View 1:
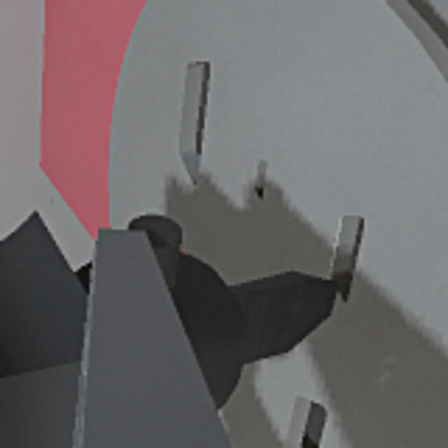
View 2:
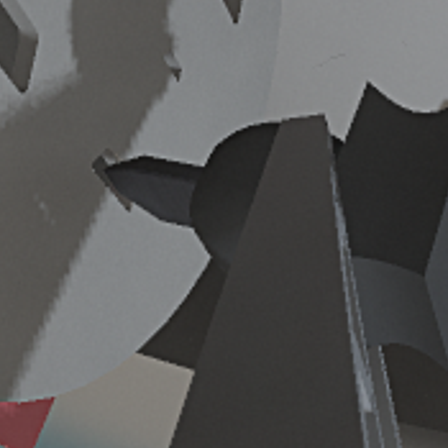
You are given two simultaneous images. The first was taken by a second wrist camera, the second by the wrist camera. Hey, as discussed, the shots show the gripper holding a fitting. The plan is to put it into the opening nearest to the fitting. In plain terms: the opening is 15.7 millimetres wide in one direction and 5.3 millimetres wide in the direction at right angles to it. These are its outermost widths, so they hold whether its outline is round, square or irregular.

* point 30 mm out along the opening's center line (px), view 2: (270, 208)
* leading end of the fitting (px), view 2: (113, 177)
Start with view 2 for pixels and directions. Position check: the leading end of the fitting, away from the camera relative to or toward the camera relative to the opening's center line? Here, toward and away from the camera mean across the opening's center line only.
toward
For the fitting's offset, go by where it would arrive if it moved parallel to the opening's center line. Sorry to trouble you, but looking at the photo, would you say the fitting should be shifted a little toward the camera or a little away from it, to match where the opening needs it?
away
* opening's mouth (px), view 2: (117, 177)
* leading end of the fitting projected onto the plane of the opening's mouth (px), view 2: (98, 173)
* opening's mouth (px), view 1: (345, 254)
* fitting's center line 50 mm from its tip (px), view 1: (24, 373)
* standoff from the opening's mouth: 3 mm
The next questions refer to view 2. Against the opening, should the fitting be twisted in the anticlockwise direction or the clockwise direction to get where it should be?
anticlockwise
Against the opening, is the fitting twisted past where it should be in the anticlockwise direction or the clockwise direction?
clockwise
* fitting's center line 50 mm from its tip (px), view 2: (399, 231)
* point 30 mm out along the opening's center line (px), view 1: (175, 296)
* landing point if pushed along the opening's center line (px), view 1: (348, 291)
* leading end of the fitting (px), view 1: (331, 296)
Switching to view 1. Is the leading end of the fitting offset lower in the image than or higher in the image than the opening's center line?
lower
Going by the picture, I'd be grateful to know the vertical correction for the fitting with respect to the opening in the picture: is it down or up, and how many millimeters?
Up, 6 mm
